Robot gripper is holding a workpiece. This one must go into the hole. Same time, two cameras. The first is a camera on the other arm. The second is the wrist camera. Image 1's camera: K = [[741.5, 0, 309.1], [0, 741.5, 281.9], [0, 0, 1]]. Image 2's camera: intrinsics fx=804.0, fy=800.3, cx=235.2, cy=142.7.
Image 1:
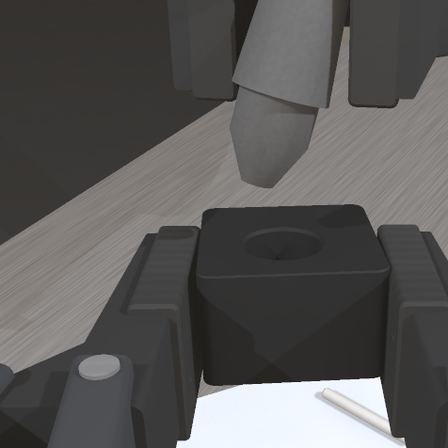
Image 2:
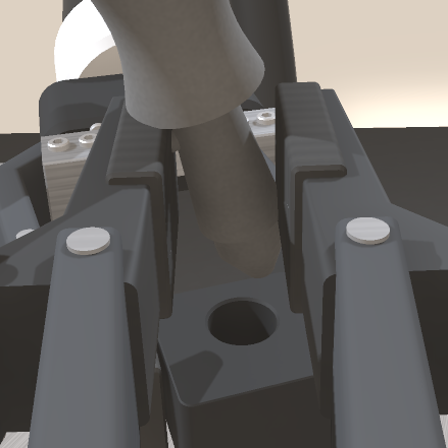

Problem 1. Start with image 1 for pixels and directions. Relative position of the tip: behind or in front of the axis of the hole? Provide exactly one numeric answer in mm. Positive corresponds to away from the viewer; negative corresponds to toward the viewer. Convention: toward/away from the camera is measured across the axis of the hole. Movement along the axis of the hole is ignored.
-0.7

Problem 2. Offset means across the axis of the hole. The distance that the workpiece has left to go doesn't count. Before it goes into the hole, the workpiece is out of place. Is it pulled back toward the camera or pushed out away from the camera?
Pulled back

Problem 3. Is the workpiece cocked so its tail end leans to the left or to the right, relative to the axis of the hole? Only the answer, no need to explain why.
right

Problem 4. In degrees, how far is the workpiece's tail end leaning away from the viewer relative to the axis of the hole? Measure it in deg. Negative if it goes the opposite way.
6
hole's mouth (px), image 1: (282, 243)
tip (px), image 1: (257, 182)
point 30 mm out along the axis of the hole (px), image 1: (280, 49)
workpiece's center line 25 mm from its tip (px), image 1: (300, 16)
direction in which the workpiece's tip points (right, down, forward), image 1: [-0.27, 0.91, 0.31]
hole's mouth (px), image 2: (242, 320)
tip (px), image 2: (260, 267)
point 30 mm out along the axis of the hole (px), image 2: (238, 176)
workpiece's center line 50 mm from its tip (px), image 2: (173, 27)
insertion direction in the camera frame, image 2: [0.03, 0.89, 0.45]
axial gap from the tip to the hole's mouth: 10.4 mm
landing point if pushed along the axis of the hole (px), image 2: (261, 314)
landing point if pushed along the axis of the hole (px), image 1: (259, 245)

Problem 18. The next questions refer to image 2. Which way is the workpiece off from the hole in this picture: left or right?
right
